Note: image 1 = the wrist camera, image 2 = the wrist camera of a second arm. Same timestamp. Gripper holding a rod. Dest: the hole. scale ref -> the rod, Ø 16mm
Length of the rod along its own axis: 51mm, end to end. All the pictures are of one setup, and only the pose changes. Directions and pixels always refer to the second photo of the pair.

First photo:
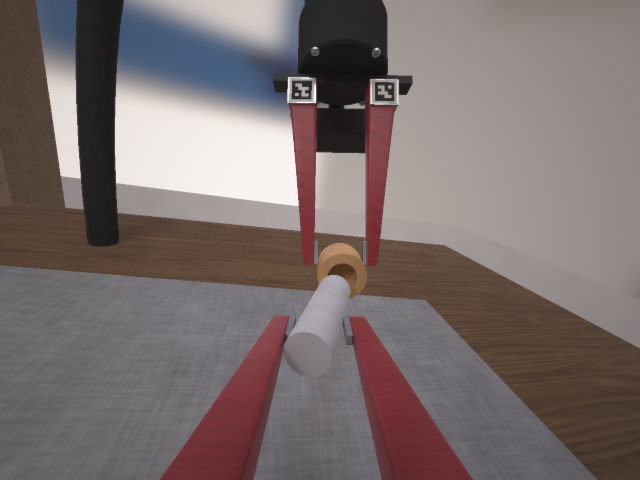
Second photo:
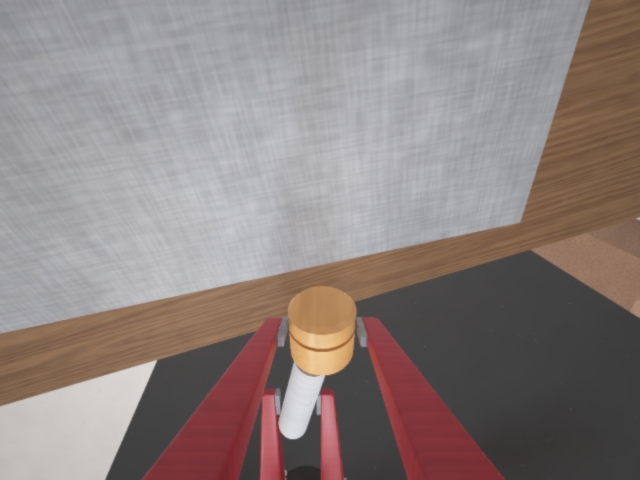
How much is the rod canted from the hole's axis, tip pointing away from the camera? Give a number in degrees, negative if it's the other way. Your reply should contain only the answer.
1
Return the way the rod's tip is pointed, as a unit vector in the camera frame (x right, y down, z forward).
[0.22, -0.88, -0.43]
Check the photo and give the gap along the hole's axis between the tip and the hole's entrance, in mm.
12.0 mm

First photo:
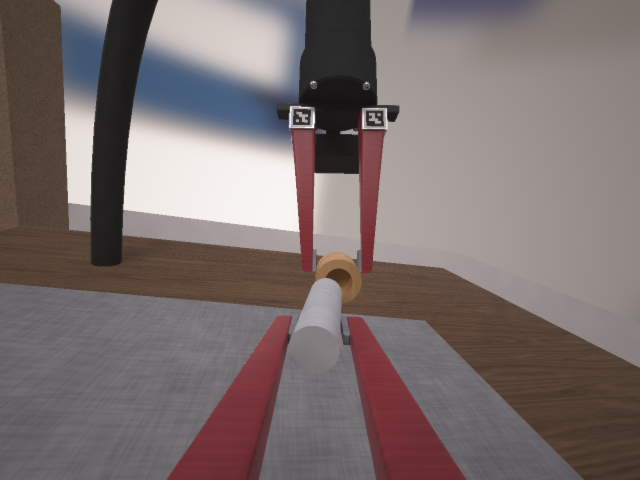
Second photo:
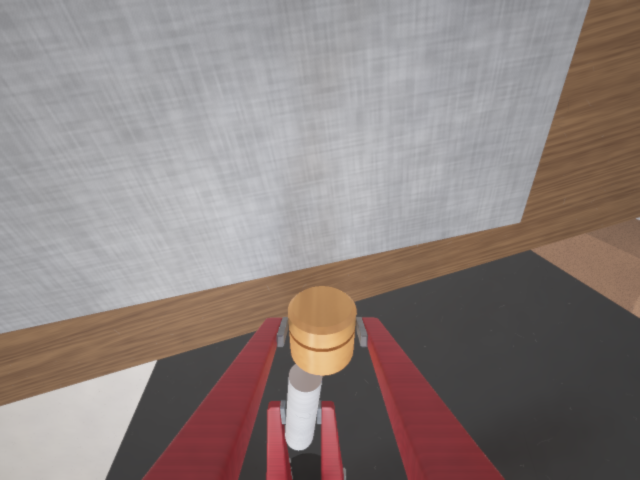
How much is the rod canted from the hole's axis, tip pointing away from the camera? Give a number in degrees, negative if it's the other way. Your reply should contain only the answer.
0
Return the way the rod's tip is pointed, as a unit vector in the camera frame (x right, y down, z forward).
[0.10, -0.89, -0.45]
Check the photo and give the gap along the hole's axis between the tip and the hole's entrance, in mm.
19.7 mm

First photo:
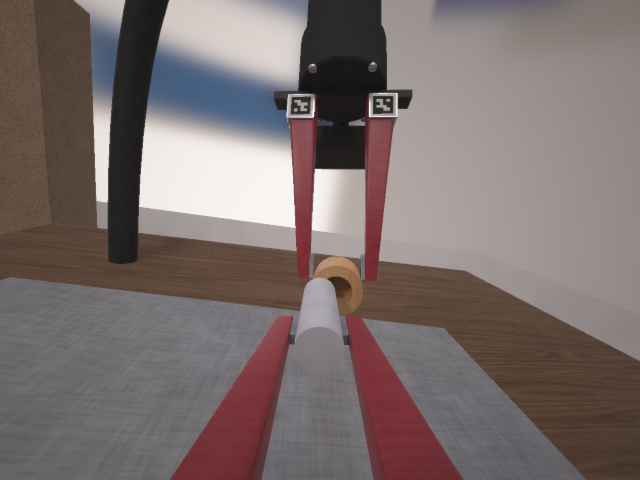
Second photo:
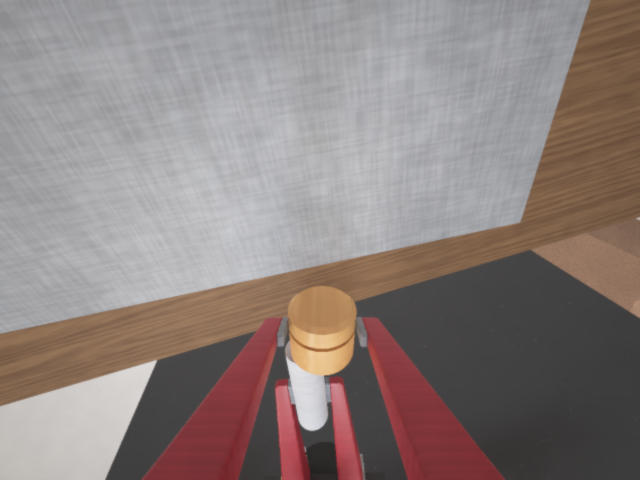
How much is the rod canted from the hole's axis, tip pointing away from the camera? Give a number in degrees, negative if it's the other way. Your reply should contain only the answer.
1
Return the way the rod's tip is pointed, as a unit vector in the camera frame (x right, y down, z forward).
[-0.07, -0.89, -0.45]
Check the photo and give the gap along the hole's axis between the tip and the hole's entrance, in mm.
1.5 mm

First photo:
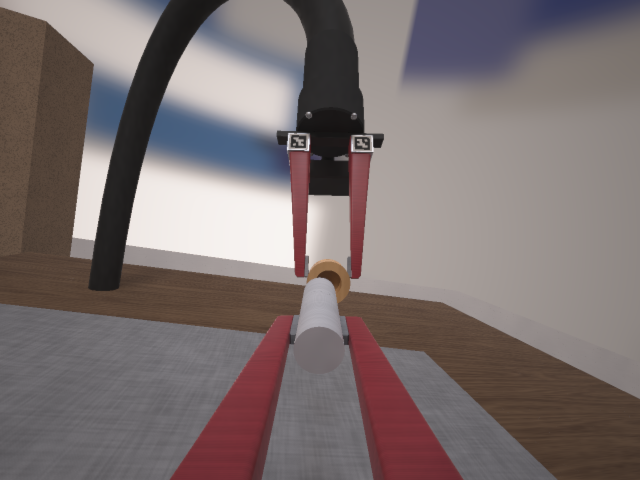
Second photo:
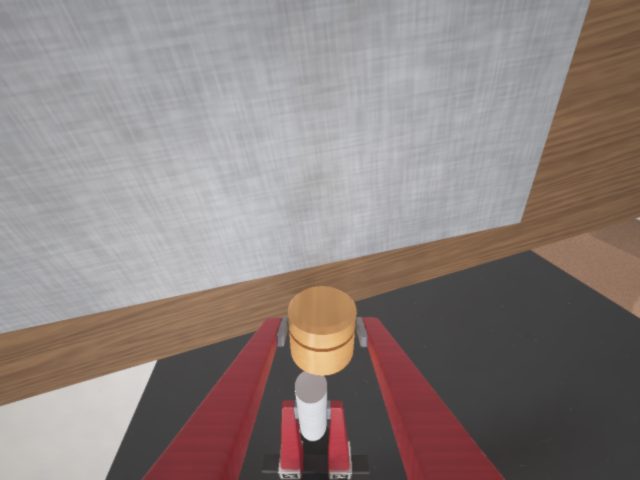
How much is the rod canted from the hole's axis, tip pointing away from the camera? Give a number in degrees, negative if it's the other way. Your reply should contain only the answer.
-9
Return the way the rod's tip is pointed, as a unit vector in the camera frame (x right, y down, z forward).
[0.00, -0.81, -0.59]
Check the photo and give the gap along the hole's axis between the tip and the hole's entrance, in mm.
28.1 mm
